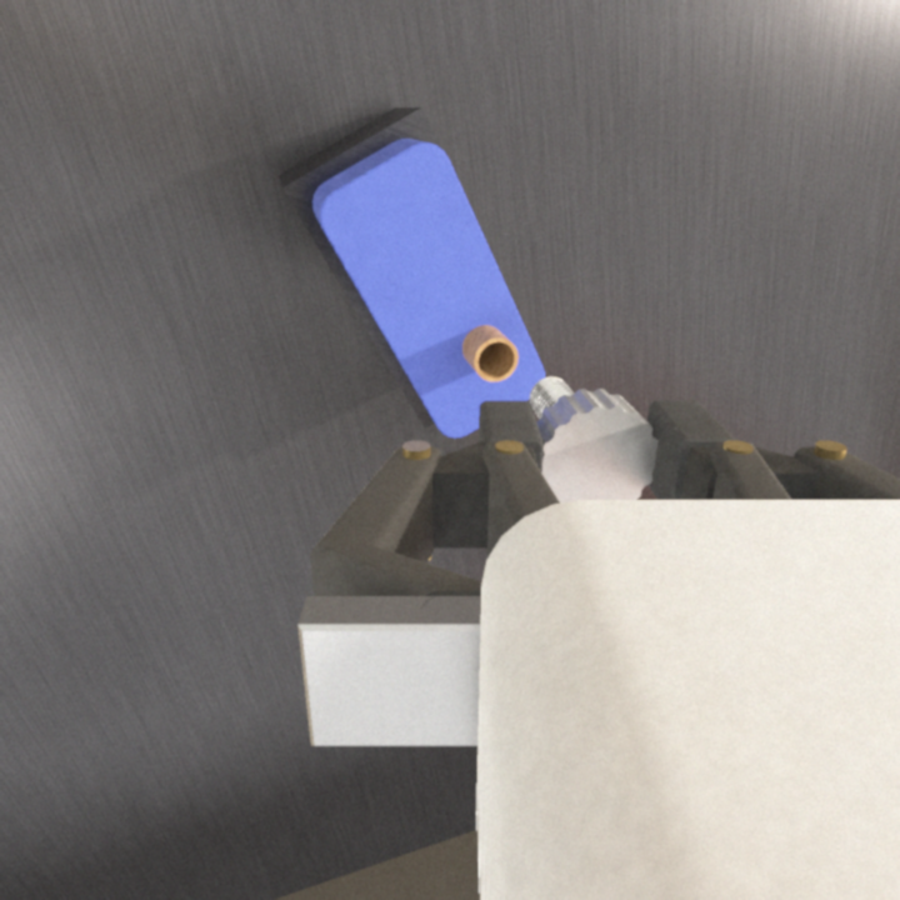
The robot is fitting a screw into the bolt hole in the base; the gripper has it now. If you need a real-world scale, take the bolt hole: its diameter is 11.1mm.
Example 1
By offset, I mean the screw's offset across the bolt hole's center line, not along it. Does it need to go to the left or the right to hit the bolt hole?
left

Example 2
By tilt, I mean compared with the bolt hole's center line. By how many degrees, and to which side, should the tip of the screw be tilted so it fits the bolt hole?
7° to the left

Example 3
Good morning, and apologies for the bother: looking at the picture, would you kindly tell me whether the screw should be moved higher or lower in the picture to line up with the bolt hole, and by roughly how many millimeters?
Lower, by 4.2 mm
